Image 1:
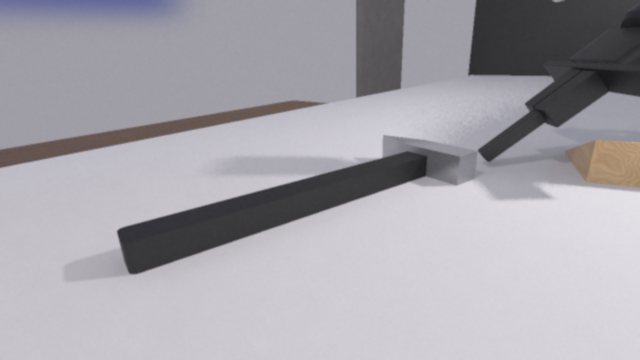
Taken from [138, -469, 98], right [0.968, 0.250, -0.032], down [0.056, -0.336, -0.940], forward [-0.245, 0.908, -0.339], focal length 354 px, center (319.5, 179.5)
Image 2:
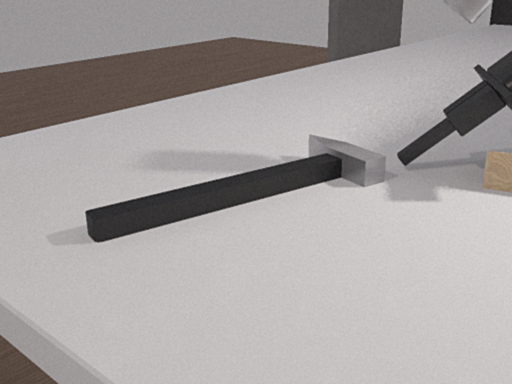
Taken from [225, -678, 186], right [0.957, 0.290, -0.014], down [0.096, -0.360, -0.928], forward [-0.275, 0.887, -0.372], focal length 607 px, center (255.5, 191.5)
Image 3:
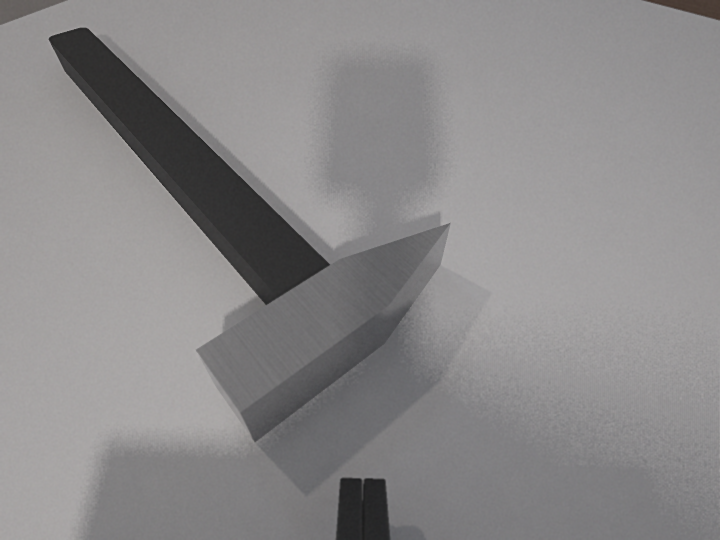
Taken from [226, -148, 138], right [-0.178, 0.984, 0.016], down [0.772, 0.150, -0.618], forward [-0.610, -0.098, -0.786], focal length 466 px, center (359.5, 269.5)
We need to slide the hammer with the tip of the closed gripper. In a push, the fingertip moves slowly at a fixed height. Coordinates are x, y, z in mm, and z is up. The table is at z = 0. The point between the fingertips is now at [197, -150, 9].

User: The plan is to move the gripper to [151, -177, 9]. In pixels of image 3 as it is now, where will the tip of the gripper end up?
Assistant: [305, 322]

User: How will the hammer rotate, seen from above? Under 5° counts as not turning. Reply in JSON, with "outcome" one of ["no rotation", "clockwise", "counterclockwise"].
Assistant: {"outcome": "no rotation"}
